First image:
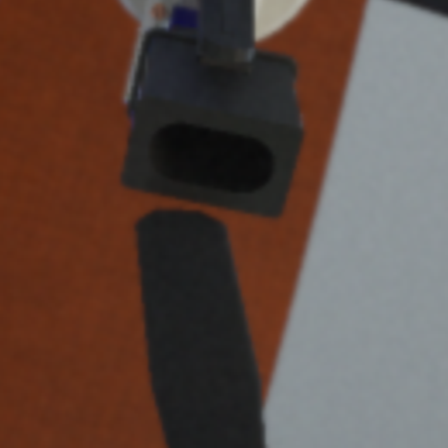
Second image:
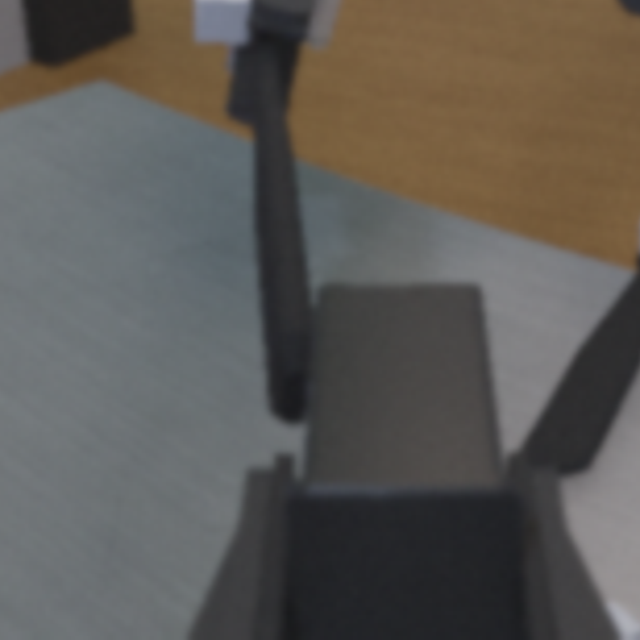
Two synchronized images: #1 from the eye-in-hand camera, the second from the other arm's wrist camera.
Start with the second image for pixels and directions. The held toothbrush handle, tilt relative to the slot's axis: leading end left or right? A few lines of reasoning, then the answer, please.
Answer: Leading end at (294, 399)
50 mm back along its center line: (271, 166)
If it were straight, that would be at (312, 203)
The difference has a component of 41.7 px left
At about 6.76 px/mm, that's 41.7 / 6.76 = 6.2 mm
Its rear end leans asin(6.2 / 50) = 7° that way, so its leading end points right
=> right
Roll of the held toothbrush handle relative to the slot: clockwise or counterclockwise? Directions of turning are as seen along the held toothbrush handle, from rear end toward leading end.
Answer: counterclockwise
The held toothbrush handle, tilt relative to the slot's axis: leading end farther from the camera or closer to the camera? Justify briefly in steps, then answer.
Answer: Leading end at (294, 399)
50 mm back along its center line: (271, 166)
If it were straight, that would be at (312, 203)
The difference has a component of 37.9 px closer to the camera
At about 5.69 px/mm, that's 37.9 / 5.69 = 6.7 mm
Its rear end leans asin(6.7 / 50) = 8° that way, so its leading end points farther from the camera
=> farther
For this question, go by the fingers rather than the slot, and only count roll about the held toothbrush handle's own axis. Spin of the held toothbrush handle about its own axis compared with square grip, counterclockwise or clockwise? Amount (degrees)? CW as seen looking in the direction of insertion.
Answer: 9° clockwise
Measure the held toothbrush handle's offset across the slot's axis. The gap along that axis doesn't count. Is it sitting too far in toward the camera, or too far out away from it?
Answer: Too far out away from it
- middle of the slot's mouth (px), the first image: (211, 158)
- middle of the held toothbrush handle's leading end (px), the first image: (179, 216)
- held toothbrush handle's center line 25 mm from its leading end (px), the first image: (192, 300)
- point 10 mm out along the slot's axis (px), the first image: (211, 181)
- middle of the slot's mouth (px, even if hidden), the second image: (398, 384)
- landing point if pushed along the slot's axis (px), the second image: (294, 404)
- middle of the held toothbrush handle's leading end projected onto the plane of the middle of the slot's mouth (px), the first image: (179, 213)
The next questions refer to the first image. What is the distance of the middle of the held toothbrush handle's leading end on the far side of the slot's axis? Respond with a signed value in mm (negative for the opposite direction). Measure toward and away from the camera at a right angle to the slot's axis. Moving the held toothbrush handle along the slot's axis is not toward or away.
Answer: 11.3
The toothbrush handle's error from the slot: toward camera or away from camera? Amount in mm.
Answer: Away from camera, 11.3 mm.
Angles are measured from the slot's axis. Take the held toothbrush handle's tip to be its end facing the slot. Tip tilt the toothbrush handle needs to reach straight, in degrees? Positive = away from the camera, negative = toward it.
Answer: +8°
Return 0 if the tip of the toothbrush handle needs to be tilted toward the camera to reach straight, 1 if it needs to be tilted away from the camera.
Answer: 1
